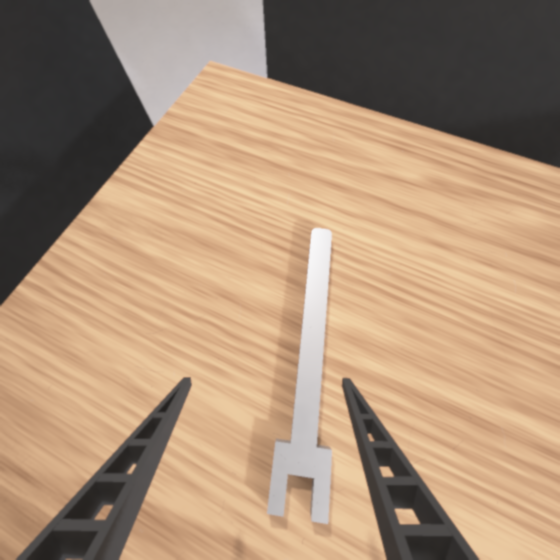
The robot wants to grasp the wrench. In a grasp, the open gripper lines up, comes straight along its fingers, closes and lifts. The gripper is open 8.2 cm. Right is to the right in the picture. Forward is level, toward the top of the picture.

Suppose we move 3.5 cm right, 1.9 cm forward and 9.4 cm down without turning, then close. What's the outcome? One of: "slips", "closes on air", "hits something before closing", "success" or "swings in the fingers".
success

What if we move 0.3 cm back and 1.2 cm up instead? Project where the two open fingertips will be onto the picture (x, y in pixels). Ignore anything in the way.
(182, 388) and (347, 389)

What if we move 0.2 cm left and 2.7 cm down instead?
(202, 381) and (330, 381)

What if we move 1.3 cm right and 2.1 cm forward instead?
(217, 341) and (361, 341)

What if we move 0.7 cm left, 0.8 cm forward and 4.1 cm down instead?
(202, 368) and (319, 369)

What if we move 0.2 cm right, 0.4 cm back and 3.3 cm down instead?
(209, 387) and (334, 388)

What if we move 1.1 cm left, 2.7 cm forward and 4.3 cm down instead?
(199, 341) and (311, 341)

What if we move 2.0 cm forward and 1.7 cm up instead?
(185, 339) and (345, 340)
